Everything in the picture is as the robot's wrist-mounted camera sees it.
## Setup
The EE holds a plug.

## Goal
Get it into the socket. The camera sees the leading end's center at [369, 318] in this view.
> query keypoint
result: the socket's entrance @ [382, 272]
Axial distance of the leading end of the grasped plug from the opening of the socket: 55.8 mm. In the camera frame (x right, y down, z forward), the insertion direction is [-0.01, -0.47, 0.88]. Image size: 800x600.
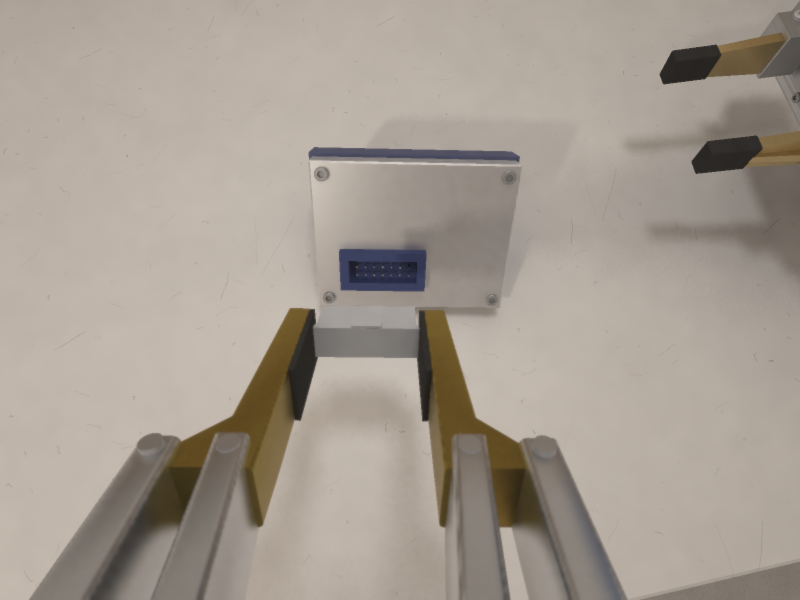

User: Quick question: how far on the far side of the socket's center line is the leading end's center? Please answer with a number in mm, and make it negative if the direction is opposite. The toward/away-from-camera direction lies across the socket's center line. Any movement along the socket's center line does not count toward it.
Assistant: -6.4

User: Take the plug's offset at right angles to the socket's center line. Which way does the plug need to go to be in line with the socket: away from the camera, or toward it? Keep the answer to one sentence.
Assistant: It needs to go away from the camera.

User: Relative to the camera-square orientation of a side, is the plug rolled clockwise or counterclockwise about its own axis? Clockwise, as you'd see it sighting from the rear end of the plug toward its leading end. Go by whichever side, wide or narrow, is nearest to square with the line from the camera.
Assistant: Counterclockwise

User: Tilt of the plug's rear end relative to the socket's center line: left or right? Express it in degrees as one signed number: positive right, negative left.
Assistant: 0

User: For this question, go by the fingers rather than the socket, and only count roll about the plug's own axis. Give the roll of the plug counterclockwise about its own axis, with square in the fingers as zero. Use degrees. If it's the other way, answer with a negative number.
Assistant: 0

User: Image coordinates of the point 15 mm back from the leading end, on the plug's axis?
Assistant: [366, 342]

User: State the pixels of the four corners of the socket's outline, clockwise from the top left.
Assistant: [348, 261], [417, 262], [416, 283], [349, 282]

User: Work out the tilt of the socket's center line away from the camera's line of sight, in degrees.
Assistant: 24°

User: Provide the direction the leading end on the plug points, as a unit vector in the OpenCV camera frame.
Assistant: [-0.01, -0.47, 0.88]

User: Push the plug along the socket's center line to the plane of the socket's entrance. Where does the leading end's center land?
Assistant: [375, 259]
